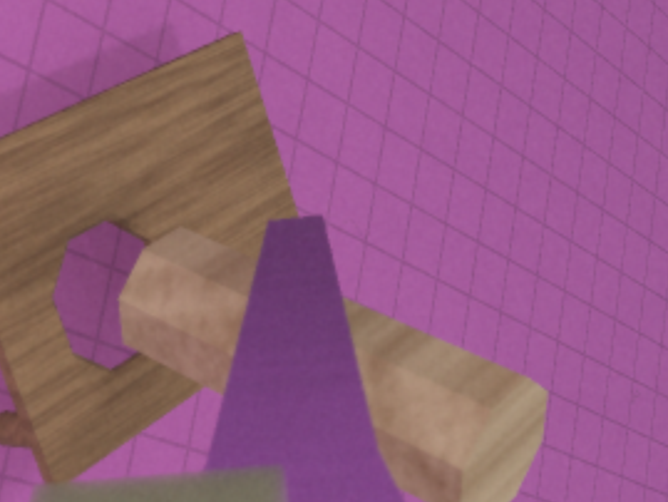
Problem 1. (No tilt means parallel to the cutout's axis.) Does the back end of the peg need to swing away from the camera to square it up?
No
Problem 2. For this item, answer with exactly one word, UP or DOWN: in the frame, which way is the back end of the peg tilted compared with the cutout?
DOWN
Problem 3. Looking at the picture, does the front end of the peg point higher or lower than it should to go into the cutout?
higher
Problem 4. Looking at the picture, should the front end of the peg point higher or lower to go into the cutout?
lower
